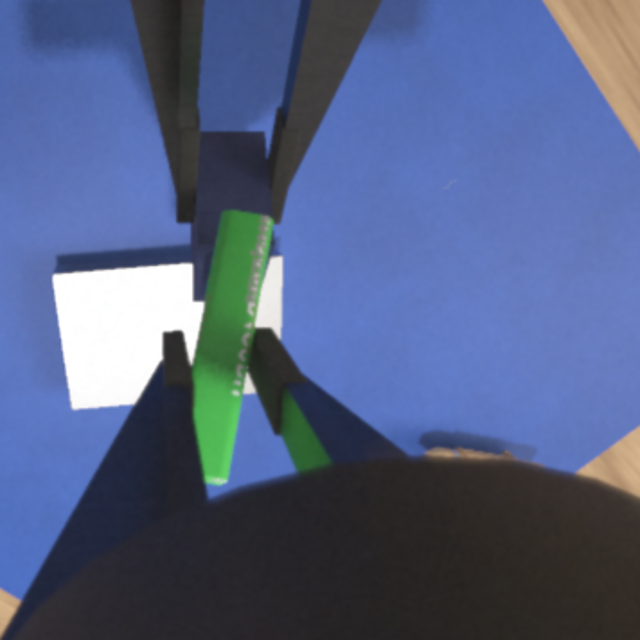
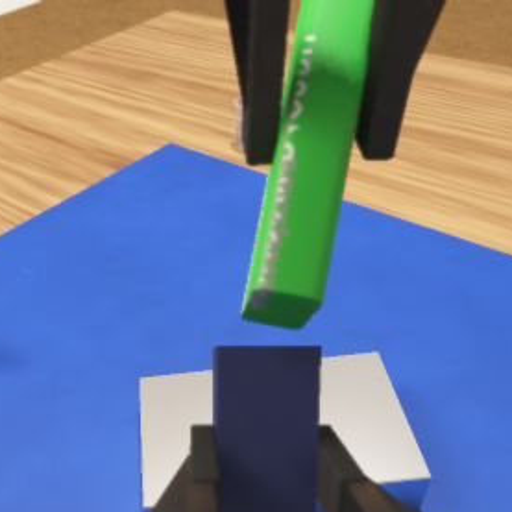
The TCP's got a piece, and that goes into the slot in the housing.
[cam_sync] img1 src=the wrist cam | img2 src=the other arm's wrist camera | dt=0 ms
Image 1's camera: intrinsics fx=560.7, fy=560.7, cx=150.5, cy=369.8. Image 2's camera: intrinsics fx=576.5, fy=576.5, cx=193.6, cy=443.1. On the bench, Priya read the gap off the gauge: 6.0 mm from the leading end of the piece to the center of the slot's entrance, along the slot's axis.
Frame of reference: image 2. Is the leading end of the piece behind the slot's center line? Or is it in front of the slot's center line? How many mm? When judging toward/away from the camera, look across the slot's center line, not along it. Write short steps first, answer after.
Image 2: tip at [278, 311], slot at [260, 346]
Image 1: tip at [243, 234], slot at [229, 276]
Let g be the gap along the axis, d the offset away from image 2's camera, and s the offset to the right in image 2
s ≈ 3.5 mm
In image 2 it looks 6.5 mm out along the axis: 1.0 g - 0.02 d = 6.5
In image 1 it looks -10.4 mm out along the axis: 0.83 g + 0.54 d - 0.15 s = -10.4
Solving: g = 6.0 mm, d = -27.4 mm
=> 27.4 mm in front
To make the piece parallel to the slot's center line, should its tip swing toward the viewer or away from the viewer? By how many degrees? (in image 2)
12 deg away
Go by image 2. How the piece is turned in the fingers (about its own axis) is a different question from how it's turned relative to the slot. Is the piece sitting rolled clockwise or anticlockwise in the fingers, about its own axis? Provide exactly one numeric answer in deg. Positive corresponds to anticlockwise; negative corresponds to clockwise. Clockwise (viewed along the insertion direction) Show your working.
Across its tip, its midline runs from [245, 305] to [311, 318]
Square in the fingers, that would run from [245, 305] to [312, 317]
So it's rolled about 2° anticlockwise
=> 2
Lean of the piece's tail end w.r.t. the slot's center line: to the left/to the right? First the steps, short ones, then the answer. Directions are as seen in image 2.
Tip at [278, 311]
50 mm back along its center line: [326, 55]
If it were straight, that would be at [284, 17]
The difference has a component of 46.1 px to the right
At about 5.6 px/mm, that's 46.1 / 5.6 = 8.2 mm
Its tail end leans asin(8.2 / 50) = 9° that way, so its tip points to the left
=> right
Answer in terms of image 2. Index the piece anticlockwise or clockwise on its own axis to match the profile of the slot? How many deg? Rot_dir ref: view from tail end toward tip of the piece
0 deg
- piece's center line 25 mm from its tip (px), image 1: [226, 324]
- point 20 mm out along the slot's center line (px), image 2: [262, 258]
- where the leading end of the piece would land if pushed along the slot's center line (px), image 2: [277, 344]
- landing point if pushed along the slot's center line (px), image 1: [242, 216]
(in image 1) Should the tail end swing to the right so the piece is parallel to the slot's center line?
yes
